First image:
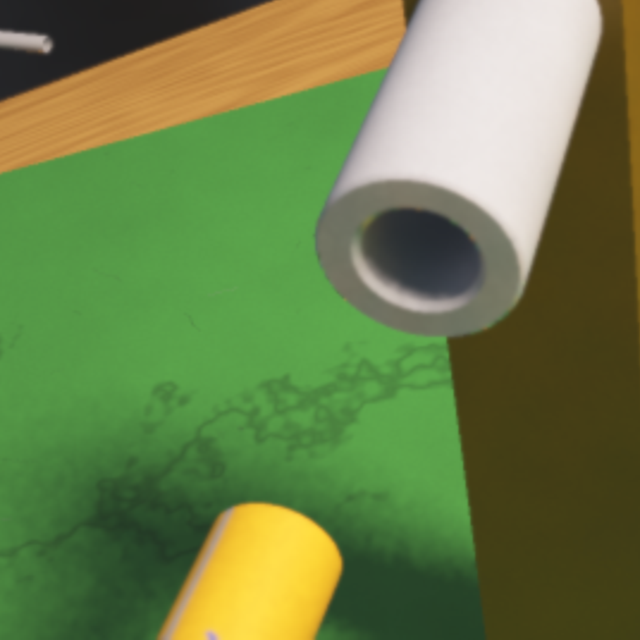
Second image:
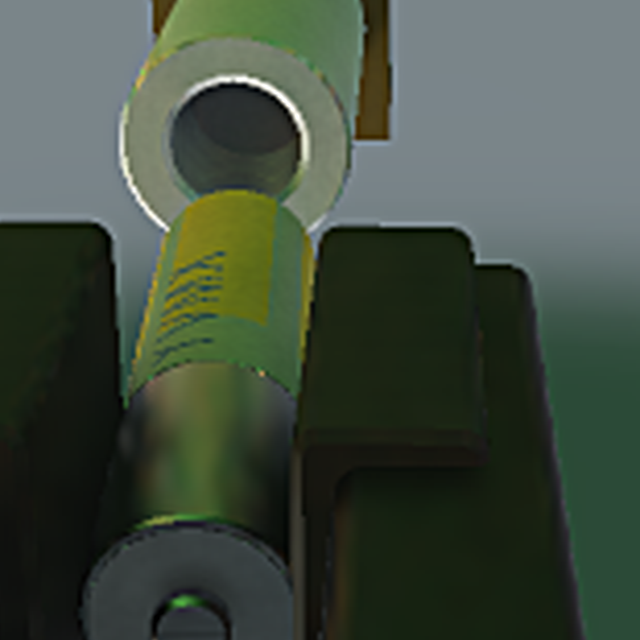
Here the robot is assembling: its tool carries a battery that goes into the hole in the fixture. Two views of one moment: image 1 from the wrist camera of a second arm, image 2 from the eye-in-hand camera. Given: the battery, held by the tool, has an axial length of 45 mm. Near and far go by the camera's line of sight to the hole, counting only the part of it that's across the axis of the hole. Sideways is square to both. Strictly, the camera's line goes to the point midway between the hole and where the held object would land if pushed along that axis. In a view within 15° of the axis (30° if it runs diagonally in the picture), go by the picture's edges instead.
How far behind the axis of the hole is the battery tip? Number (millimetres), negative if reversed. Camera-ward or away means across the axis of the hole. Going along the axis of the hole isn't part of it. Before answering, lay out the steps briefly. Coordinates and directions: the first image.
The first image: tip at (278, 546), hole at (418, 260)
The second image: tip at (238, 260), hole at (235, 148)
Let g be the gap along the axis, d the offset away from the first image's camera, and s the offset to the right in the first image
s ≈ -2.2 mm
In the first image it looks 24.0 mm out along the axis: 0.71 g + 0.71 d + 0.01 s = 24.0
In the second image it looks 7.3 mm out along the axis: 0.33 g - 0.94 d - 0.06 s = 7.3
Solving: g = 30.7 mm, d = 3.1 mm
=> 3.1
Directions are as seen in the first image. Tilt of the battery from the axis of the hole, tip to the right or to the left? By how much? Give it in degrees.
right, 2°
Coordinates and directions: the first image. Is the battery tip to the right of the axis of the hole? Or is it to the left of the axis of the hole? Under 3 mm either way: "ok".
ok
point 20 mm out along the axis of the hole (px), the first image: (355, 425)
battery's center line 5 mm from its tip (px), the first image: (253, 600)
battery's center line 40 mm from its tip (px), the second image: (198, 571)
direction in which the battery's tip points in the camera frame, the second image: [-0.05, -0.42, 0.91]
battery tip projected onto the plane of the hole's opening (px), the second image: (272, 123)
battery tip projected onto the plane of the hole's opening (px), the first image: (387, 275)
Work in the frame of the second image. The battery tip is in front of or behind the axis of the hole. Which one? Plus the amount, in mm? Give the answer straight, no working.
in front, 3.0 mm
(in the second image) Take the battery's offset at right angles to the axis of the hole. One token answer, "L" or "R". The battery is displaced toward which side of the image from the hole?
R
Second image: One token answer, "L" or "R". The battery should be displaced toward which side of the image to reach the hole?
L
